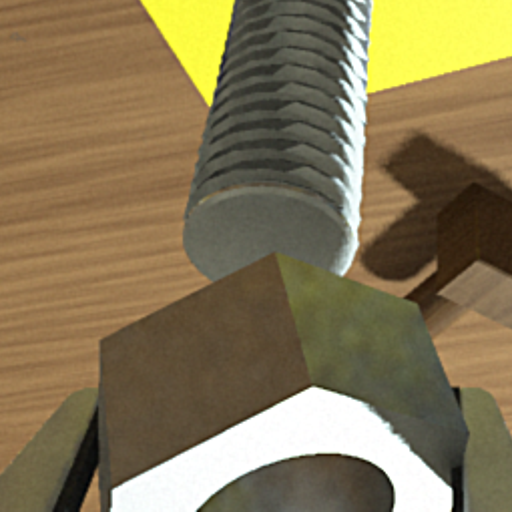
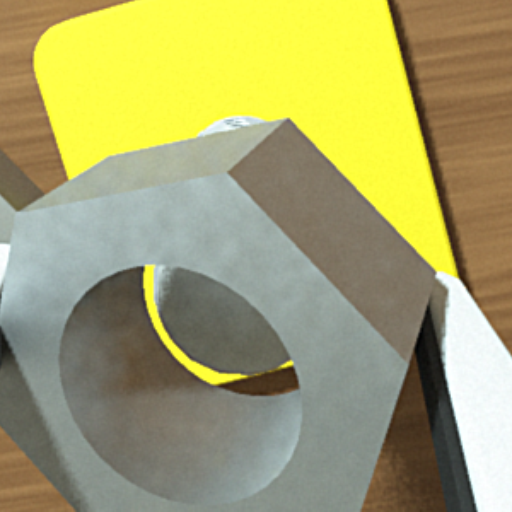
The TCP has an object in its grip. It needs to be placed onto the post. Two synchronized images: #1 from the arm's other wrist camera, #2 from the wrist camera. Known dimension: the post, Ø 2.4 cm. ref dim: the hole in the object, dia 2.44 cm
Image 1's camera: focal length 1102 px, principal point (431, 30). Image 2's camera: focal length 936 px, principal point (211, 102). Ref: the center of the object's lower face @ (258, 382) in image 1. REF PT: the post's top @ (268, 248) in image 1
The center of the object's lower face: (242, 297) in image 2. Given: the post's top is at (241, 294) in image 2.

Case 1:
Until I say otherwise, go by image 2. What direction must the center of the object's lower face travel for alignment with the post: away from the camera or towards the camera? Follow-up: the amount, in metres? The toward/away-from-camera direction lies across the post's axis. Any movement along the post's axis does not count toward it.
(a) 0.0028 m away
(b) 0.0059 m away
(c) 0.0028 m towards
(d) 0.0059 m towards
b
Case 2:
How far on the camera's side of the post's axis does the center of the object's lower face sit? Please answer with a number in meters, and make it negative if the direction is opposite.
0.0059
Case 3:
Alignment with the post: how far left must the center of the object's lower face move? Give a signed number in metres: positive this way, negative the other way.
0.0002
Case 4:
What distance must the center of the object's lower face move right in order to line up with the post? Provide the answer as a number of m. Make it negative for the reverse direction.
-0.0002
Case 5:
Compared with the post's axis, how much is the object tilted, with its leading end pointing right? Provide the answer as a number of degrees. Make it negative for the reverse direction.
18
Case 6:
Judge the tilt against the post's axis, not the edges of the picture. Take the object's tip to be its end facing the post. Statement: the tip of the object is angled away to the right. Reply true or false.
true
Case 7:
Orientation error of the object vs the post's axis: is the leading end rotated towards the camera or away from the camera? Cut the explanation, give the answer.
Towards
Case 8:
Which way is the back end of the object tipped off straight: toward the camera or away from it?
The back end is tipped away from the camera.
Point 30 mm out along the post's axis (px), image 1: (237, 457)
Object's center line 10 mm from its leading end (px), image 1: (273, 448)
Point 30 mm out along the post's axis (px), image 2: (239, 402)
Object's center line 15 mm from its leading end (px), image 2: (195, 360)
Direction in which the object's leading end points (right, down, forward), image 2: [0.34, -0.22, 0.91]
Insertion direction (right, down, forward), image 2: [0.03, -0.16, 0.99]
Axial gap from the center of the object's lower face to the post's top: 0.0165 m
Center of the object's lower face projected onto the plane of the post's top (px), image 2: (243, 251)
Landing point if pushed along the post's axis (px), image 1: (272, 276)
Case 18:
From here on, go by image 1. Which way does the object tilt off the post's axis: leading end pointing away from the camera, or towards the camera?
Away
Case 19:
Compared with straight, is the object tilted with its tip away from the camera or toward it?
It's tilted with its tip away from the camera.
